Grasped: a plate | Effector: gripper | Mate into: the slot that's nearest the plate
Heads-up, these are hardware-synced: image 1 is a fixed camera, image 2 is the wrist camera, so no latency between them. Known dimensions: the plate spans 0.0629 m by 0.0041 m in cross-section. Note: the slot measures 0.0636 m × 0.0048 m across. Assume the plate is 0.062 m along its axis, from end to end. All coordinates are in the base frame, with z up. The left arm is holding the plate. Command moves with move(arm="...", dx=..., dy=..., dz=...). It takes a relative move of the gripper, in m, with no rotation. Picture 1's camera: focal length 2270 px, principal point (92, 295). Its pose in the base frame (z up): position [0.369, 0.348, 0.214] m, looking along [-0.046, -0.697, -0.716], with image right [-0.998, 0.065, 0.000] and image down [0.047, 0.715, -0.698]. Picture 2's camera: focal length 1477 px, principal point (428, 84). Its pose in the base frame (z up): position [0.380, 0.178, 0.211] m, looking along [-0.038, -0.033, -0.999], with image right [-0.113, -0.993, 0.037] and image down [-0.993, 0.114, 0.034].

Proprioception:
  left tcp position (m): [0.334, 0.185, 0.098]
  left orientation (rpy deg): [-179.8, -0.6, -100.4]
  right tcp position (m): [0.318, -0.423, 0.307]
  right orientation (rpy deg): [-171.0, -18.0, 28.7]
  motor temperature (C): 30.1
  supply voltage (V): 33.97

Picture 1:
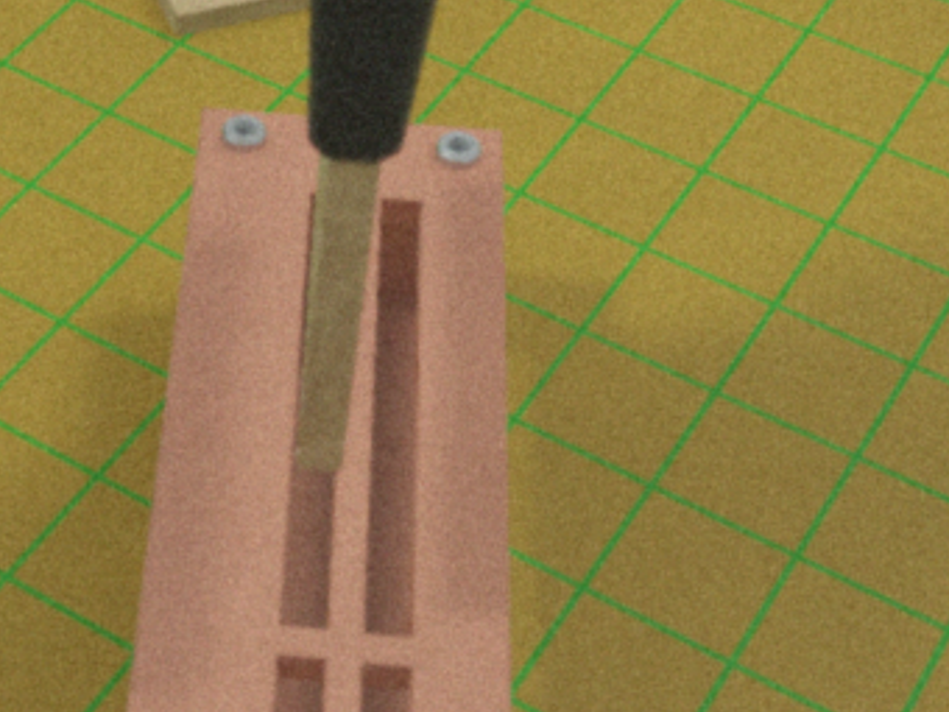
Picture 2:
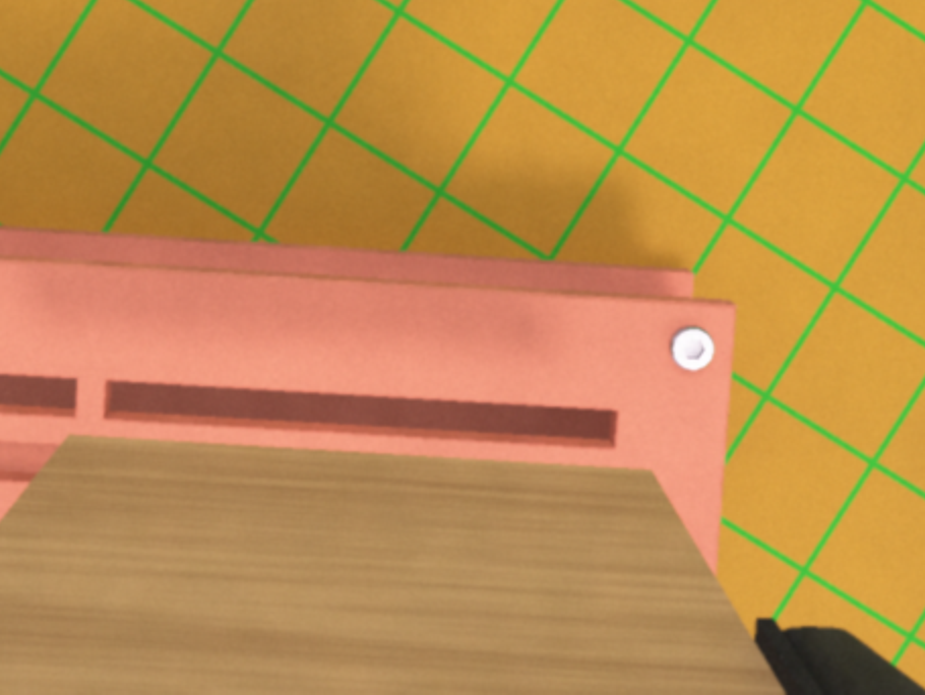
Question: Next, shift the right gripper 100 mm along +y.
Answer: move(arm="right", dx=0.000, dy=0.100, dz=0.000)
